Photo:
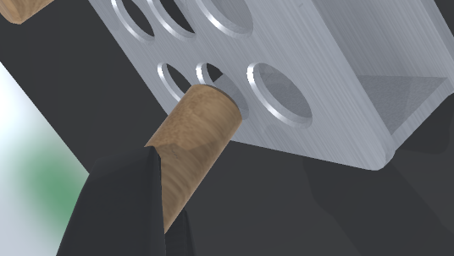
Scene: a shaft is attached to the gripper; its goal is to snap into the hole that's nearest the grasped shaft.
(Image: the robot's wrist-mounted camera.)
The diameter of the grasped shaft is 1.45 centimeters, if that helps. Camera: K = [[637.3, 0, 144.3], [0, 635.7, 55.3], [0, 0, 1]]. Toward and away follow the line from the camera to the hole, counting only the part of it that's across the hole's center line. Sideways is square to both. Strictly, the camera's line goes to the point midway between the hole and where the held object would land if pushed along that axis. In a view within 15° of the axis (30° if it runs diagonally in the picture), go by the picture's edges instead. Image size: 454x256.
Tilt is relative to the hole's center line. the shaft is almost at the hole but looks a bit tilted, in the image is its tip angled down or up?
its tip is angled up.
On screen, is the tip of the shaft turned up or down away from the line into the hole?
up
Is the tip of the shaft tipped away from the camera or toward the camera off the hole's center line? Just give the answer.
Away
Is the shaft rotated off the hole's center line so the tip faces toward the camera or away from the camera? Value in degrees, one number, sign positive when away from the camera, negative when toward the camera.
7
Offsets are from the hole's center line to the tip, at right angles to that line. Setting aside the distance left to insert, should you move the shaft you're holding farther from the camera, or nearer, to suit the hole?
Farther
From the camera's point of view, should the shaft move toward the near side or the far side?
Toward the far side.
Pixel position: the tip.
x=218, y=102
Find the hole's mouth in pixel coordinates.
x=222, y=91
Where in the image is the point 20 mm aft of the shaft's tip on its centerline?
x=169, y=167
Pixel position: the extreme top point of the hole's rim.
x=200, y=66
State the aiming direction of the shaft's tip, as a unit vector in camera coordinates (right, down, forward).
[0.58, -0.69, 0.44]
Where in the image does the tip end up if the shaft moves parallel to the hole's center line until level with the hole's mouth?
x=232, y=89
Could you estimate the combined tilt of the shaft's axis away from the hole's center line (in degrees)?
13°
